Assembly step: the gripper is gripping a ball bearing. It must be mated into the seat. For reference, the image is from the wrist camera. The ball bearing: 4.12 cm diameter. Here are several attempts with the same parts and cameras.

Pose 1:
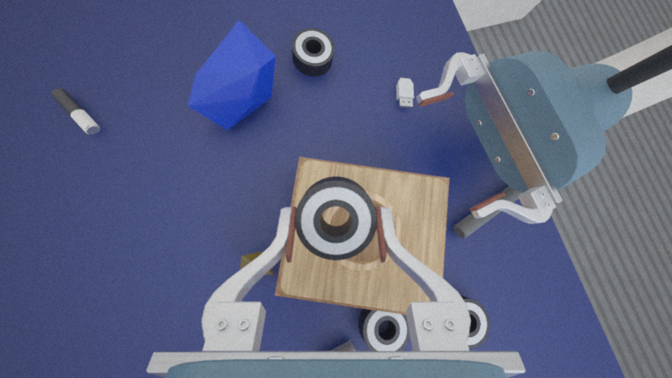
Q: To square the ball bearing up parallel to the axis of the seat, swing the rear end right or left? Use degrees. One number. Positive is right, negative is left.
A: +0.8
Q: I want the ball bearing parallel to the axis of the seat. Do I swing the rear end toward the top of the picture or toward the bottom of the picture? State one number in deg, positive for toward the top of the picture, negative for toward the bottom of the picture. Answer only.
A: +21.0
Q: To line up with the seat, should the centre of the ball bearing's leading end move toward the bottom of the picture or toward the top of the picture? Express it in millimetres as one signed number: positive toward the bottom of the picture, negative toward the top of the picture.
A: +9
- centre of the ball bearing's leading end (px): [335, 212]
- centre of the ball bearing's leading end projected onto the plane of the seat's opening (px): [335, 215]
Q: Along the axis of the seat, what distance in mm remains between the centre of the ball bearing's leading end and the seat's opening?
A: Unclear when looking along the axis: probably 12 to 29 mm. A look from the side would help.

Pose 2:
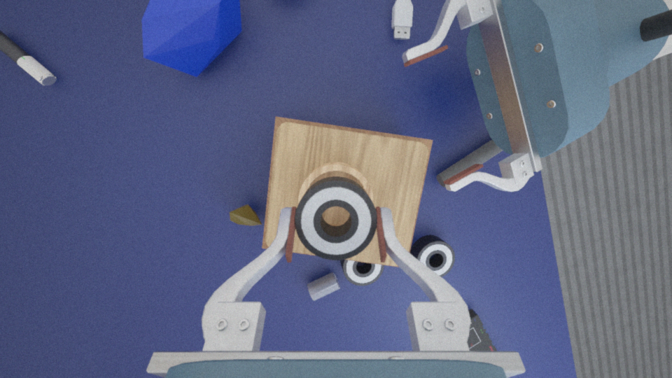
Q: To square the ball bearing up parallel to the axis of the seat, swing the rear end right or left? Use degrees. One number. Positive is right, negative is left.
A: -0.3
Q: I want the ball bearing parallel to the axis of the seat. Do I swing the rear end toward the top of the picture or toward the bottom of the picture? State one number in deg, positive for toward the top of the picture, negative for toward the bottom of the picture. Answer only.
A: 0.0
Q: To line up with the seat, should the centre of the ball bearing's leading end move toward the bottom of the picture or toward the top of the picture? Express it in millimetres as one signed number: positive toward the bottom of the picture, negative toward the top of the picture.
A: 0
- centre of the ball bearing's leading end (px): [335, 212]
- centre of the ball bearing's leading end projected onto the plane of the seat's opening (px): [335, 202]
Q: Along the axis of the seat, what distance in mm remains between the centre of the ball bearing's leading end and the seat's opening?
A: Unclear when looking along the axis: probably 18 to 36 mm. A look from the side would help.

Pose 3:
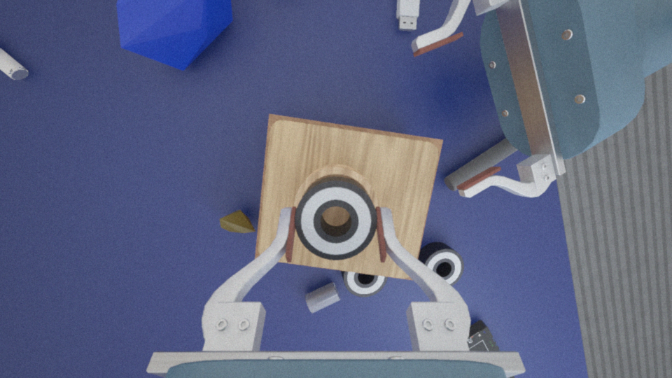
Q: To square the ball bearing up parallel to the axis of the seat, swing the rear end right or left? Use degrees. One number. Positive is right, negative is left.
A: 0.0
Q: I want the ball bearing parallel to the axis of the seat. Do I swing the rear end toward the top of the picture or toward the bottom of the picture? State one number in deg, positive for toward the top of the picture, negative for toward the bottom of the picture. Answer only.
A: 0.0
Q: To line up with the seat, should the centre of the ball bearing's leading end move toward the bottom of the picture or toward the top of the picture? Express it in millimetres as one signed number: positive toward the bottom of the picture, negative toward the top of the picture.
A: 0
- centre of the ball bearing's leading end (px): [335, 212]
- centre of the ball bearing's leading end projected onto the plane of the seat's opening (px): [335, 209]
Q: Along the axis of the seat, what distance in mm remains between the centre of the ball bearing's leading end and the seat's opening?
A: Unclear when looking along the axis: probably 0 to 16 mm. A look from the side would help.

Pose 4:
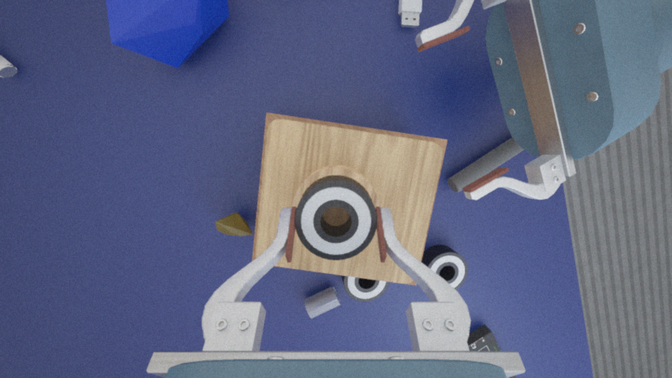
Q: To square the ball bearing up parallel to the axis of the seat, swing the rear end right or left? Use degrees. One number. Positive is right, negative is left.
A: 0.0
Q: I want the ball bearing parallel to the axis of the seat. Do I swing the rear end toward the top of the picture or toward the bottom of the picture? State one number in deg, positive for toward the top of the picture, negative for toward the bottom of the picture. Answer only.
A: +0.1
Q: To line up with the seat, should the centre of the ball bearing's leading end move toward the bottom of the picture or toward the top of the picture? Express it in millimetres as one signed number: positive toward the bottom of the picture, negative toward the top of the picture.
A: 0
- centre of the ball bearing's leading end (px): [335, 212]
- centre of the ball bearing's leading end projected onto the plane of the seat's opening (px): [335, 212]
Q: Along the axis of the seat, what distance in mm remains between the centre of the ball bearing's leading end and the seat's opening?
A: Unclear when looking along the axis: probably 0 to 8 mm. A look from the side would help.

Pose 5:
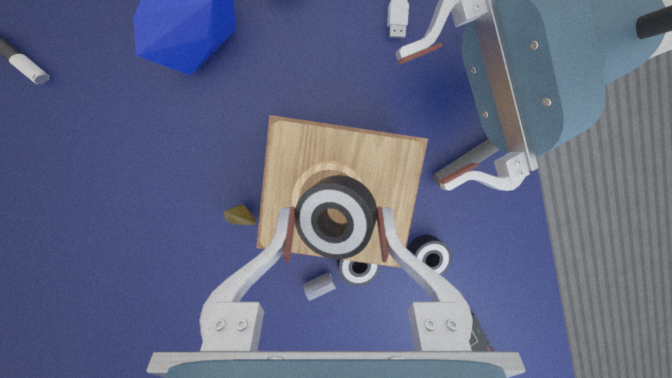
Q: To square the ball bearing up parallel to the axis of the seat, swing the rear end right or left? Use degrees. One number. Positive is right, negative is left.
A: +15.7
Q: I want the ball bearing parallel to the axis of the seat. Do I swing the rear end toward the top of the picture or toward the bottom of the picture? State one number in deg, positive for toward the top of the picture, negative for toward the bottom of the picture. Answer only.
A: +6.7
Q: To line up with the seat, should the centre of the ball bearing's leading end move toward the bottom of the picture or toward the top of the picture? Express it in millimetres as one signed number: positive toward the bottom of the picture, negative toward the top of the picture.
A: 0
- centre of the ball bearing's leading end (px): [340, 210]
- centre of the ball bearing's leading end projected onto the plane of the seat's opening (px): [340, 201]
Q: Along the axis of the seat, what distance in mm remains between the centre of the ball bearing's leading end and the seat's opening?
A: Unclear when looking along the axis: probably 16 to 35 mm. A look from the side would help.

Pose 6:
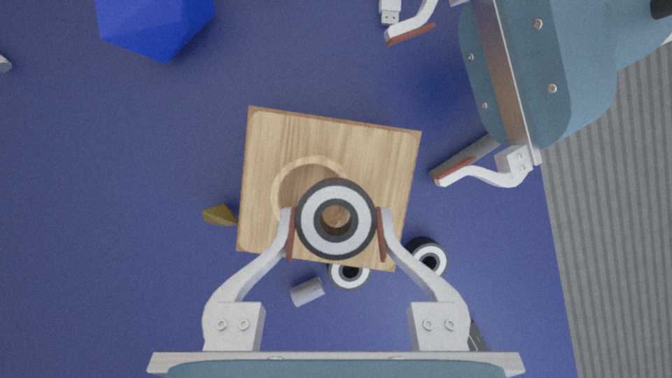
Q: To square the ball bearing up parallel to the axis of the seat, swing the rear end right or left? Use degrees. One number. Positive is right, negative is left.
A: +0.4
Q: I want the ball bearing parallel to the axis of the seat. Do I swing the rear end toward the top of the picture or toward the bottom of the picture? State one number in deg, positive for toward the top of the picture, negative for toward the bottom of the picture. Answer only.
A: -3.4
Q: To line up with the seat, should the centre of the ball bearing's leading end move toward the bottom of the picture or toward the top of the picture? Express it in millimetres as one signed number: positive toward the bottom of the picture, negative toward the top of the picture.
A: -7
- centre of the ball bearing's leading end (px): [336, 213]
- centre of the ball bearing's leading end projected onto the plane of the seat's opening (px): [336, 209]
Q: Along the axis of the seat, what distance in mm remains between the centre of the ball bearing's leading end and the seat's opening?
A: Unclear when looking along the axis: probably 2 to 18 mm. A look from the side would help.

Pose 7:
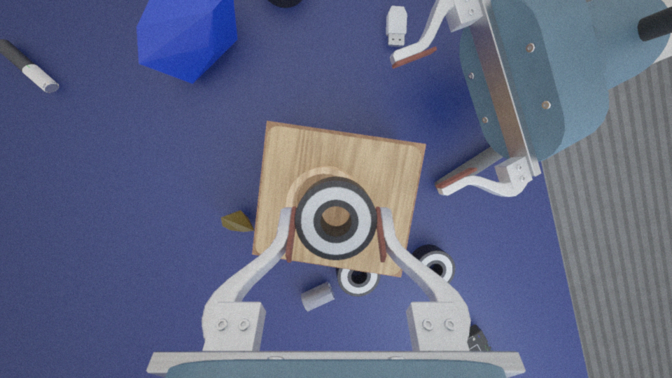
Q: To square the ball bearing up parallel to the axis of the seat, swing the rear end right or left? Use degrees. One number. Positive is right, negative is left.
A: -1.9
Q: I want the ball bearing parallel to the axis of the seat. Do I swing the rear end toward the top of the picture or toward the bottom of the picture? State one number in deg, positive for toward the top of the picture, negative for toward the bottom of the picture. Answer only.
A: +2.9
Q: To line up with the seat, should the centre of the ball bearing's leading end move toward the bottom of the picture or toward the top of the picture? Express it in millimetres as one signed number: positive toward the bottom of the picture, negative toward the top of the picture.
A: 0
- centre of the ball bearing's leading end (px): [335, 212]
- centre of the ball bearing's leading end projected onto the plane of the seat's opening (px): [337, 205]
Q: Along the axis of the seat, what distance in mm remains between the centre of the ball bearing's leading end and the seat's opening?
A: Unclear when looking along the axis: probably 13 to 31 mm. A look from the side would help.

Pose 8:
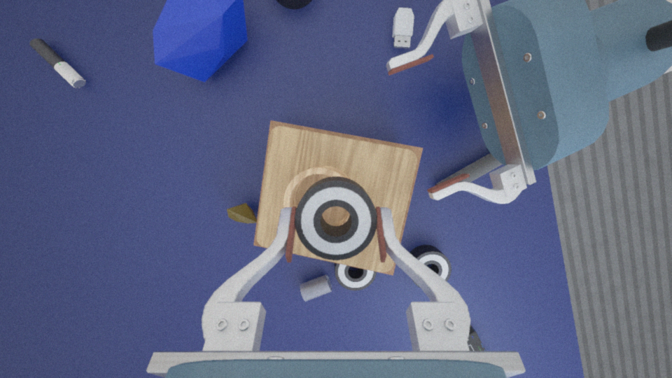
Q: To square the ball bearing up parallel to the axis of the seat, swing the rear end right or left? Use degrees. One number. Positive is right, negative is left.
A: -5.5
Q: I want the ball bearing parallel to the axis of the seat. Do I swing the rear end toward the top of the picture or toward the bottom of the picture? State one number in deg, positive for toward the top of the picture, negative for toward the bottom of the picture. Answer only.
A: +1.3
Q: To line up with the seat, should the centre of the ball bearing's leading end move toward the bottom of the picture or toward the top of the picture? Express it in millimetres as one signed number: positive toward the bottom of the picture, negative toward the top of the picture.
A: +2
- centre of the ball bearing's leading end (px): [335, 212]
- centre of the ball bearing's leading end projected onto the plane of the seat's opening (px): [340, 202]
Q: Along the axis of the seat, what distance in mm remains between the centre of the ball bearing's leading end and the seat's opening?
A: Unclear from this far: probably 21 to 40 mm. A closer look would settle it.
